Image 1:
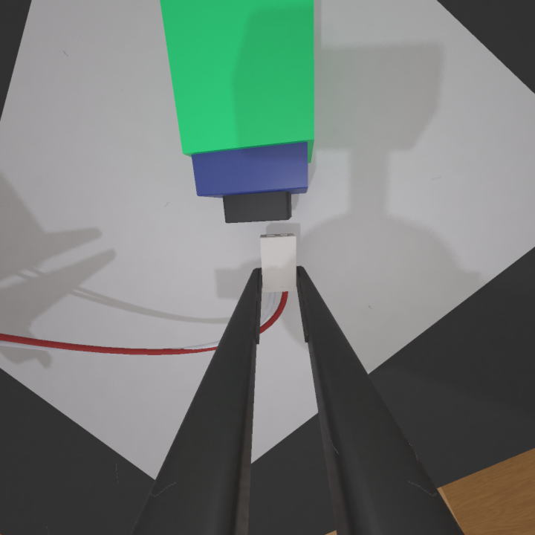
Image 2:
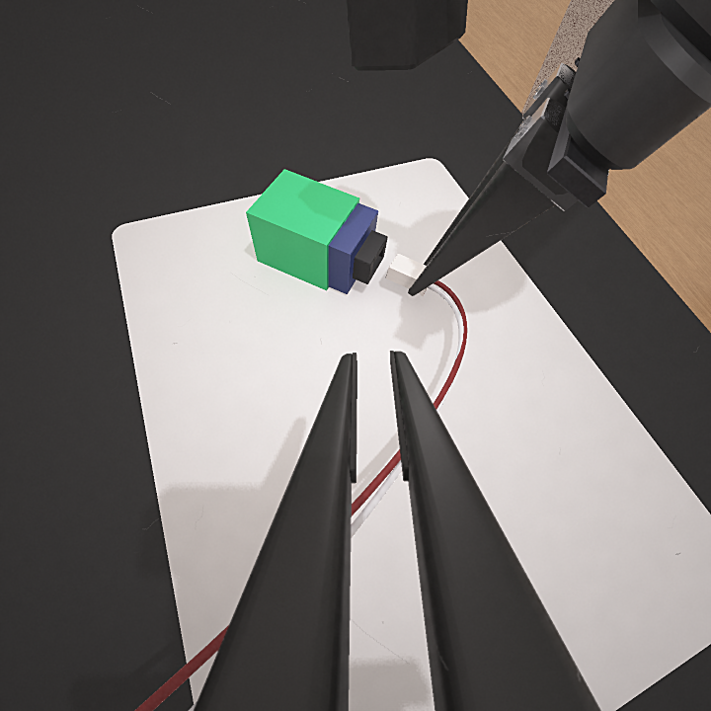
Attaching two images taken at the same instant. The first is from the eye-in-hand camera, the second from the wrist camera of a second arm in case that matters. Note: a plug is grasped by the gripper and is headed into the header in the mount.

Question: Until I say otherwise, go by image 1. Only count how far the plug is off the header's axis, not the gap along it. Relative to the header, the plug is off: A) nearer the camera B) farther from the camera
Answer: B
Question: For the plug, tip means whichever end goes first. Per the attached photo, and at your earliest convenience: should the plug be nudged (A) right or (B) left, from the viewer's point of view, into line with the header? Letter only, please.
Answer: B
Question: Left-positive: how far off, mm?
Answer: -7 mm
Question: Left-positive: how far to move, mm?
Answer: 7 mm
